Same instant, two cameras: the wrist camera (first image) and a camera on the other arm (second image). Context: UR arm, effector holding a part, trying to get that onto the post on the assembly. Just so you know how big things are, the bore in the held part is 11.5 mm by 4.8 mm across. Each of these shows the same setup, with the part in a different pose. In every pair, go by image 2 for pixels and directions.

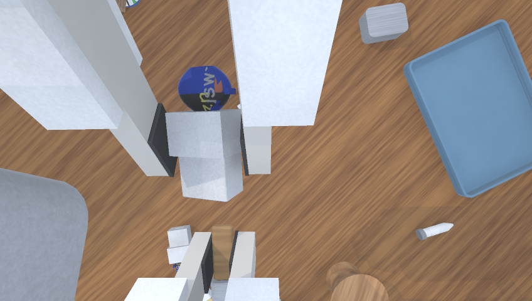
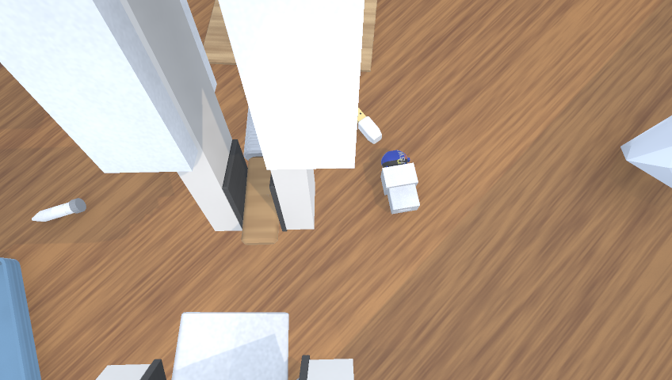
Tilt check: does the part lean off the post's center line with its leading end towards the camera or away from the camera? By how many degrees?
Away, 3°
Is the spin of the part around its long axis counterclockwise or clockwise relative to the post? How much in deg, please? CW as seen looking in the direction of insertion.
Clockwise, 23°
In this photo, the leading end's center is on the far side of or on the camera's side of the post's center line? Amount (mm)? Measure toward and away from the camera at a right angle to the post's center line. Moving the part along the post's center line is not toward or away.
Camera's side, 16.1 mm
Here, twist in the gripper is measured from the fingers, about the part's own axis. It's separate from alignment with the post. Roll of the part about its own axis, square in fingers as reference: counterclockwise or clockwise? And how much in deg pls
Clockwise, 23°
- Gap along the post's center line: 21.3 mm

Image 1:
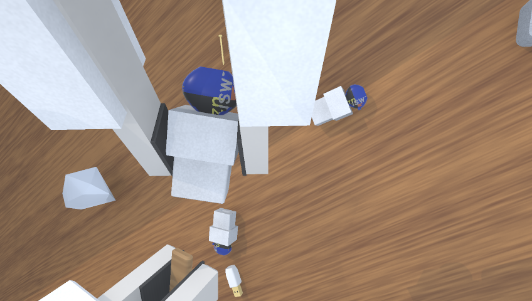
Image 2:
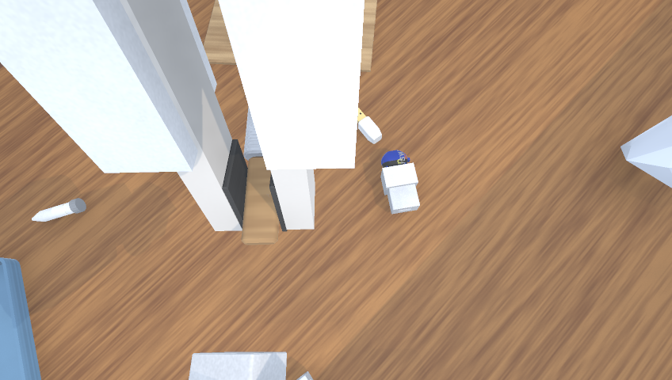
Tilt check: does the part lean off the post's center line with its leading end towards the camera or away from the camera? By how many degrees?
0°
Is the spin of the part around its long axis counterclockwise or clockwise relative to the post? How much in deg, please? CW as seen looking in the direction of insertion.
Counterclockwise, 27°
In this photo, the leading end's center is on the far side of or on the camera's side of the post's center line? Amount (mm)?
Far side, 4.9 mm
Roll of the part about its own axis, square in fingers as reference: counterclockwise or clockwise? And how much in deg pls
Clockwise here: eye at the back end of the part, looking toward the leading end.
0°
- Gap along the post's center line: 28.6 mm

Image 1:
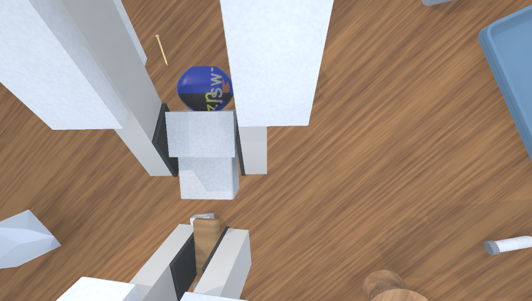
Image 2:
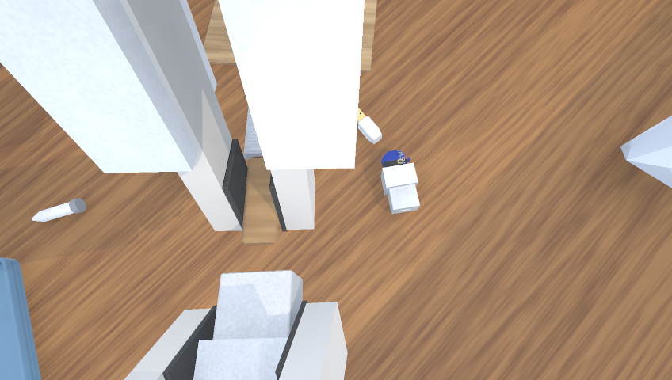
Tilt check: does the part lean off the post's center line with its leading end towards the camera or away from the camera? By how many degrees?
Away, 1°
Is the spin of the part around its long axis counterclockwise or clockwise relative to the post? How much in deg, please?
Counterclockwise, 7°
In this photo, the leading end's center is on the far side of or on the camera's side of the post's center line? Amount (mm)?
Far side, 7.1 mm
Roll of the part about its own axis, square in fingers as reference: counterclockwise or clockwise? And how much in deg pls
Clockwise, 5°
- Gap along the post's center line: 8.0 mm

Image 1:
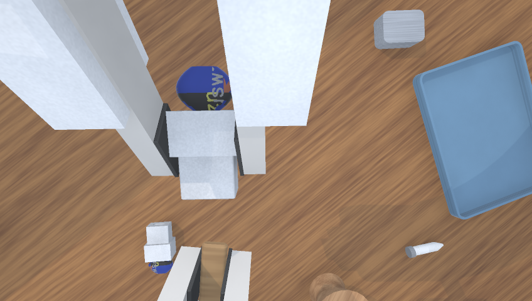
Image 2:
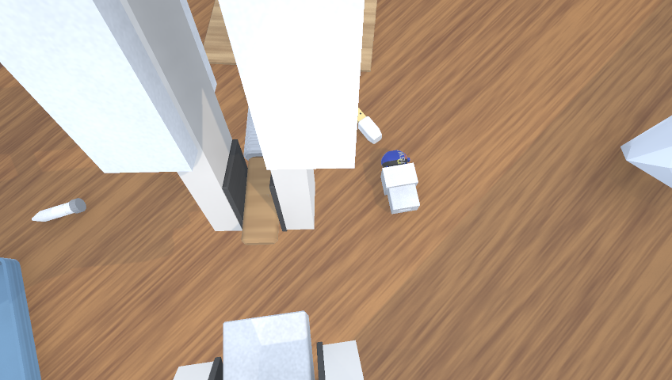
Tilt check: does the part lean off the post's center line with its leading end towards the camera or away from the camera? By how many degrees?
Away, 1°
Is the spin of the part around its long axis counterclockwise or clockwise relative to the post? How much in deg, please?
Clockwise, 2°
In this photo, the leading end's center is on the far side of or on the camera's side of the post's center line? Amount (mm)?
Far side, 2.4 mm
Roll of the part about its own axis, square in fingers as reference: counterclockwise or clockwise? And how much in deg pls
0°
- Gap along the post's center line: 20.3 mm

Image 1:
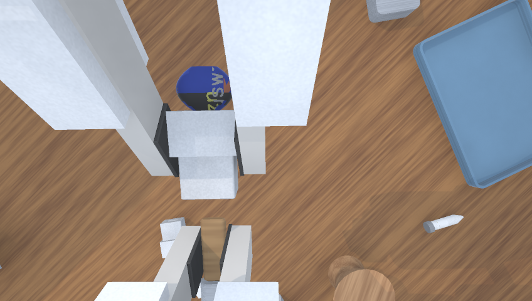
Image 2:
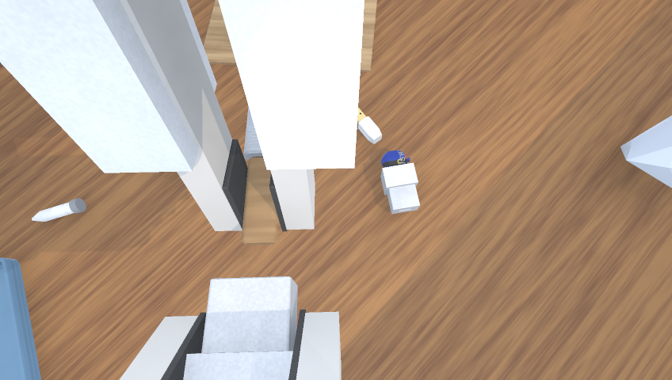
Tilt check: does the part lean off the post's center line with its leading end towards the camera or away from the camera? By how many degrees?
0°
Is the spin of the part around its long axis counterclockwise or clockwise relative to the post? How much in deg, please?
0°
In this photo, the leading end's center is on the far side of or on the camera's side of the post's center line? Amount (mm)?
0.0 mm
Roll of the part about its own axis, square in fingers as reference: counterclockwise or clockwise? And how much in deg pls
0°
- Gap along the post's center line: 10.9 mm
